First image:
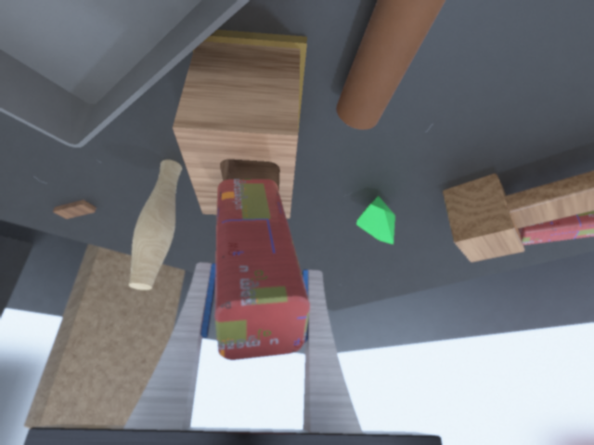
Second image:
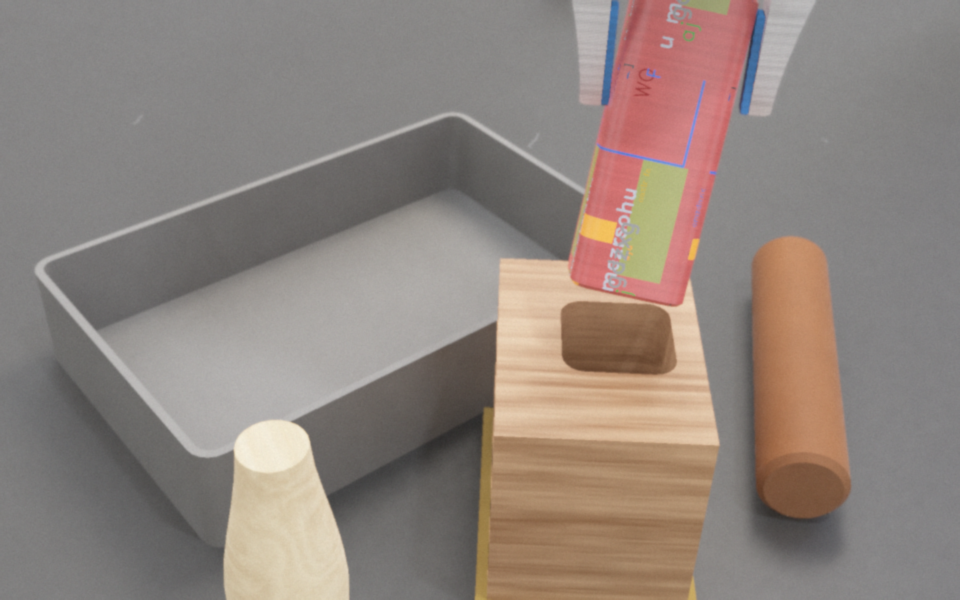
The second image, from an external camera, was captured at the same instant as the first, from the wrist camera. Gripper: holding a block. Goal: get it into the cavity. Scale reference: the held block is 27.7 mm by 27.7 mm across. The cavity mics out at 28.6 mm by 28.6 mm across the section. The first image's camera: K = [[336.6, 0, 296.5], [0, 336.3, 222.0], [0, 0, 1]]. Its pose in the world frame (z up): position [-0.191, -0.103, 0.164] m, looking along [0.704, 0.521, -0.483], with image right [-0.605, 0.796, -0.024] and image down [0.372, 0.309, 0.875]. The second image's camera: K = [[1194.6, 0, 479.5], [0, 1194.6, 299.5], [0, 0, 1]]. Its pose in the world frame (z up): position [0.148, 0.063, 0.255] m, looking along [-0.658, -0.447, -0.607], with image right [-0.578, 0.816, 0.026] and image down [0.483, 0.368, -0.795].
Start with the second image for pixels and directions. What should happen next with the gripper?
Swing the block's tail end 7° to the left and 27° nearer to the camera, pivoting on its tip. Turn it 3° anticlockwise, as seen from its tail end. Then slide it straight in.
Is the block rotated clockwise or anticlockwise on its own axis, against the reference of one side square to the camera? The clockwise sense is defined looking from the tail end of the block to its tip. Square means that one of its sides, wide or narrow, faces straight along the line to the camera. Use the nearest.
Anticlockwise
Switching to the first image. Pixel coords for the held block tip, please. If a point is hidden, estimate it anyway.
[247, 204]
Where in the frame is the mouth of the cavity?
[251, 178]
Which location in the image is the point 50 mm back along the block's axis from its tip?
[256, 278]
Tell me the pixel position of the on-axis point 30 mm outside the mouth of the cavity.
[245, 232]
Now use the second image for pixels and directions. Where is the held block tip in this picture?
[622, 287]
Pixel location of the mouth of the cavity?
[617, 336]
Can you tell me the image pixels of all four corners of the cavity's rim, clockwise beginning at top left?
[559, 300], [668, 304], [679, 375], [562, 370]
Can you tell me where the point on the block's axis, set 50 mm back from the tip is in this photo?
[671, 86]
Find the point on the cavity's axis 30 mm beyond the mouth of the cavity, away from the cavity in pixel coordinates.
[629, 239]
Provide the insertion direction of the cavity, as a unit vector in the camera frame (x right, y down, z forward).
[-0.03, 0.79, 0.61]
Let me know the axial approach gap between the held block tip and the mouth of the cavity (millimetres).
15 mm
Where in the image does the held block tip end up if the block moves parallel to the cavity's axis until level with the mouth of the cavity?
[616, 335]
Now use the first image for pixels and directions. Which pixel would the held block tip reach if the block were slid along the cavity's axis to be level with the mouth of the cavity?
[250, 178]
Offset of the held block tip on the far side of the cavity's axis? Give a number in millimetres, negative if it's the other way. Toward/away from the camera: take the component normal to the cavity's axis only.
0
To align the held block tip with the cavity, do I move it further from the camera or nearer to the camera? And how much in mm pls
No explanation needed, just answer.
0 mm
